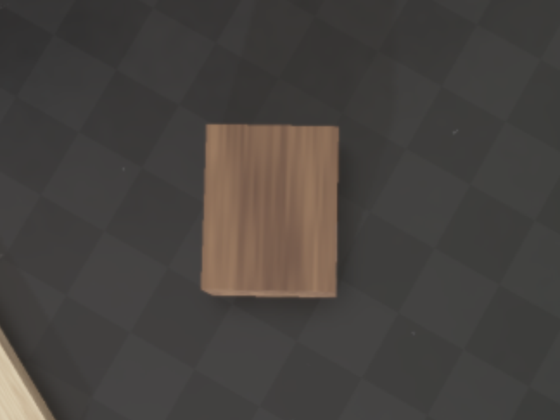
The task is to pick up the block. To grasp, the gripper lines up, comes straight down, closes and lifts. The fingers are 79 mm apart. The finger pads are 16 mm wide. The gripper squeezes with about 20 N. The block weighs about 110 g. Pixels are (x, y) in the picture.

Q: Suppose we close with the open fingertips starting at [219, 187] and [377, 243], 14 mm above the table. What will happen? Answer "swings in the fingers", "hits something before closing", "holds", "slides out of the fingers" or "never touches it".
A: hits something before closing
